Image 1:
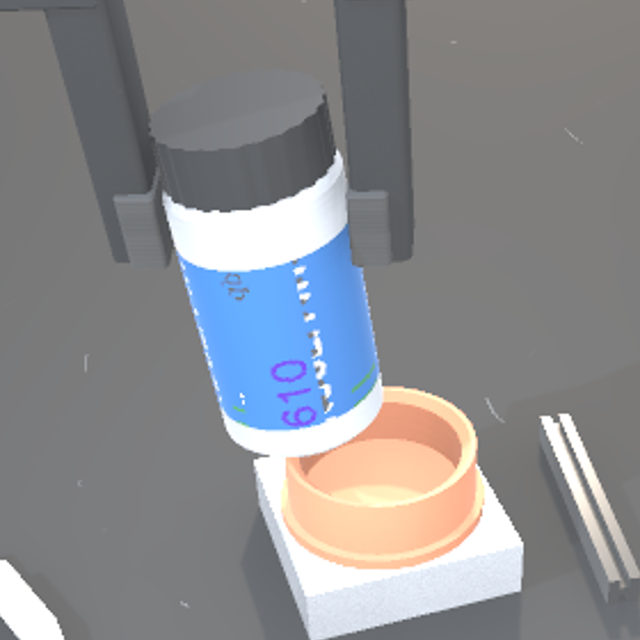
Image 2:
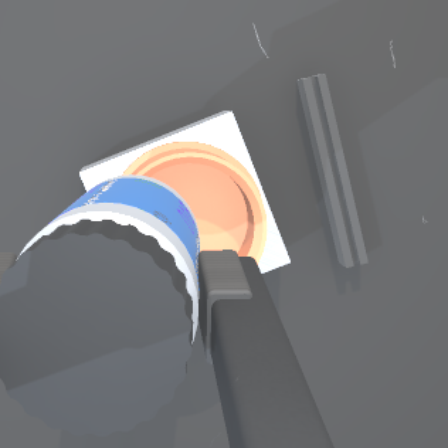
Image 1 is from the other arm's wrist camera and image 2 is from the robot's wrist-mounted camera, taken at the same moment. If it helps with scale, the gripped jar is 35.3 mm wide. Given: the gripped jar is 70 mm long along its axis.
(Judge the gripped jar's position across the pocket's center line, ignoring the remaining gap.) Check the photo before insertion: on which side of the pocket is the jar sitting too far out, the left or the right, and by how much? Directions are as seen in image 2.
The left, 16.0 mm
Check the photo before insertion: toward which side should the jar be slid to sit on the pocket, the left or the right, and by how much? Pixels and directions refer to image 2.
The right, 16.0 mm
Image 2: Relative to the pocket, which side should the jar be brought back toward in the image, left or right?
Right
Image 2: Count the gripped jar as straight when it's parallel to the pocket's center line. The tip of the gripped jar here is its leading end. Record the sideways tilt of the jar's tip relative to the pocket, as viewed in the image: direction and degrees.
Right, 6°
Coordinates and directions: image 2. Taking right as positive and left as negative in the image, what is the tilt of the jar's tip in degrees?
6°
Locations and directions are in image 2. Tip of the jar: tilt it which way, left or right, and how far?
6° to the left
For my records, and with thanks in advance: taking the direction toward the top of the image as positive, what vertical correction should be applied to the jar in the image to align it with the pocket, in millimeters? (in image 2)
+1.0 mm
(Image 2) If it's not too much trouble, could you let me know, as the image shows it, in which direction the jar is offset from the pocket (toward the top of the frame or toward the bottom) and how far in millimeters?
Toward the bottom of the frame, 1.0 mm
